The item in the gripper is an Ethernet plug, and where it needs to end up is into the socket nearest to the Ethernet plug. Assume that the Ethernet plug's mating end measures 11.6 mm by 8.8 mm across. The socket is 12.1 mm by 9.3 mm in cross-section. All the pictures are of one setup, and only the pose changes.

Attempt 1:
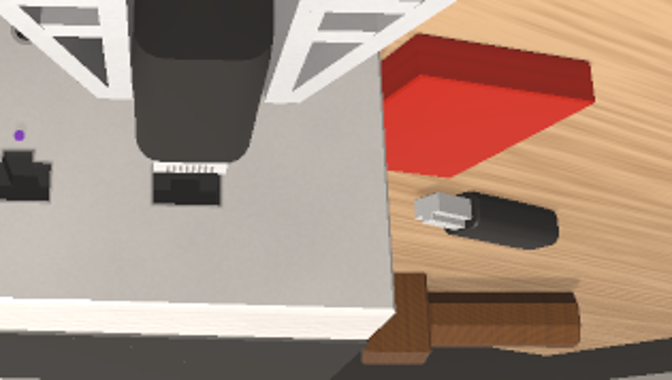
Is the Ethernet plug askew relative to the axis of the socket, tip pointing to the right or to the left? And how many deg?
0.0 degrees
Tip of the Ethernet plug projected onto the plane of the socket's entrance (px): (186, 185)
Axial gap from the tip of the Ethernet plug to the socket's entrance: 17.5 mm

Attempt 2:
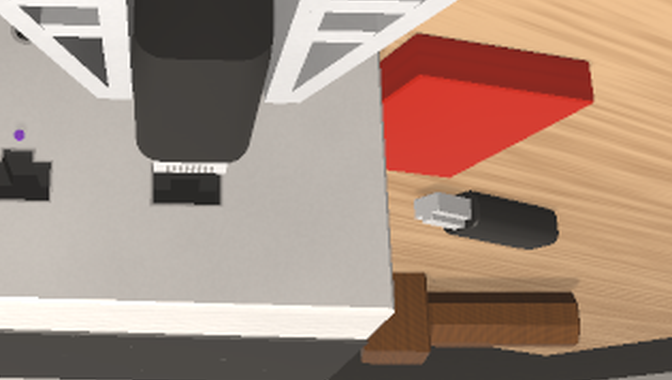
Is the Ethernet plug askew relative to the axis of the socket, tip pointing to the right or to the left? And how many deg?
Left, 0.1 degrees
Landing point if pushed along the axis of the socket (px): (186, 186)
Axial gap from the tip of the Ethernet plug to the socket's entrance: 17.9 mm
